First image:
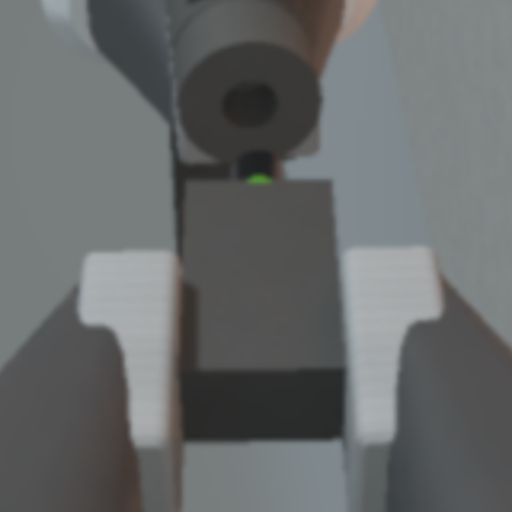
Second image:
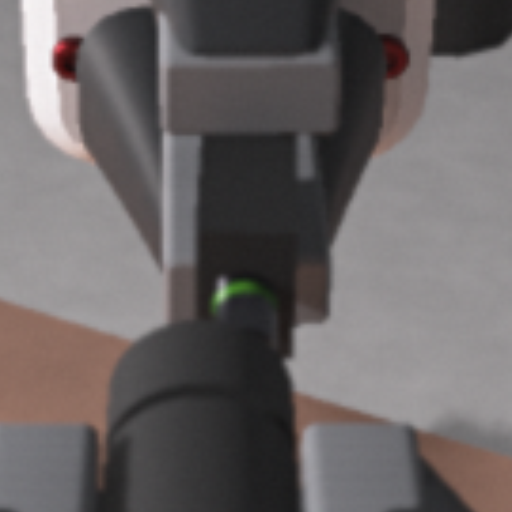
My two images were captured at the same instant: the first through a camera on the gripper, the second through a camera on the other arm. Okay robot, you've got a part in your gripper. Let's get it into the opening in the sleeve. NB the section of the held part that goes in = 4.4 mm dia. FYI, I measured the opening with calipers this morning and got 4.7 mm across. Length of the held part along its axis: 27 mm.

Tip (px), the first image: (258, 170)
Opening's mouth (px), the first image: (250, 104)
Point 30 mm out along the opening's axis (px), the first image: (291, 337)
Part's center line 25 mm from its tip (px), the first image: (262, 384)
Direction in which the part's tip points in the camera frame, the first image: [-0.01, -0.58, 0.82]
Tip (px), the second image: (243, 351)
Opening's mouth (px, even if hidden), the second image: (201, 396)
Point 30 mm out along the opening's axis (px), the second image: (201, 174)
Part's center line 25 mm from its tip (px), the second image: (249, 149)
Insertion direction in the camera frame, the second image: [0.00, 0.53, -0.85]
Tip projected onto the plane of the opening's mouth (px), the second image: (245, 398)
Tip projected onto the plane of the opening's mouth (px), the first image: (252, 133)
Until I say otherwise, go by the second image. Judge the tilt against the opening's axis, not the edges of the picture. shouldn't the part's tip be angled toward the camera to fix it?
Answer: yes
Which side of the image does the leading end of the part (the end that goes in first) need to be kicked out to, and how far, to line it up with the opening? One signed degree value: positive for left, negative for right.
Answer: -2.1°
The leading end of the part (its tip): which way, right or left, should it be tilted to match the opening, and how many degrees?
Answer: Right, 2.1°
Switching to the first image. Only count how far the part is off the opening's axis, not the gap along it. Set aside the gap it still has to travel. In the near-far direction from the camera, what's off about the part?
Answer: It's too far from the camera.
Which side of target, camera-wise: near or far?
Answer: Far.
